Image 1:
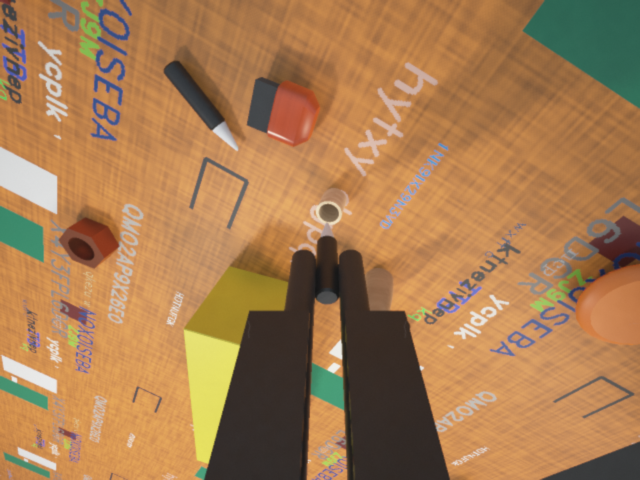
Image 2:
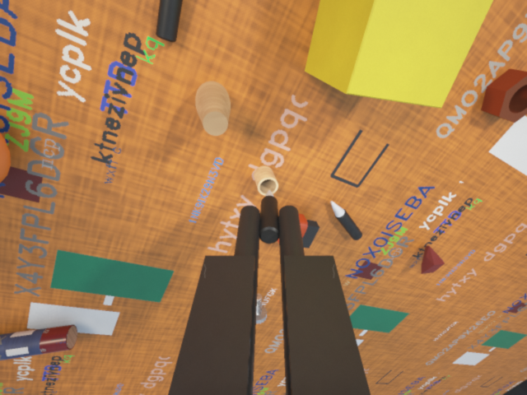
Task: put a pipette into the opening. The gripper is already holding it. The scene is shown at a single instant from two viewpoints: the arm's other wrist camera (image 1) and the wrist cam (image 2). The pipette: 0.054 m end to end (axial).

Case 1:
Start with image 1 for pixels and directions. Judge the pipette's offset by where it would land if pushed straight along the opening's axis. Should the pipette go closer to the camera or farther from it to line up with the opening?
Closer
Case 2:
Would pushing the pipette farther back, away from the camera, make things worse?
Yes
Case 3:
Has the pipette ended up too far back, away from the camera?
Yes
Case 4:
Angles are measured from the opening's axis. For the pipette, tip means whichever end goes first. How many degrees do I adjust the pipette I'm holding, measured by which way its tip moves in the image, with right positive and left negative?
13°
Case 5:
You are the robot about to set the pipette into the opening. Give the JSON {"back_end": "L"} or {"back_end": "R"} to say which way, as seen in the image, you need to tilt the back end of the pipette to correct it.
{"back_end": "L"}
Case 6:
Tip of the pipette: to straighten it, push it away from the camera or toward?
Away
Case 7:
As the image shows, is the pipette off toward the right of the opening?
Yes
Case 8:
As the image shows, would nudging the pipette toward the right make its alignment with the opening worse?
Yes
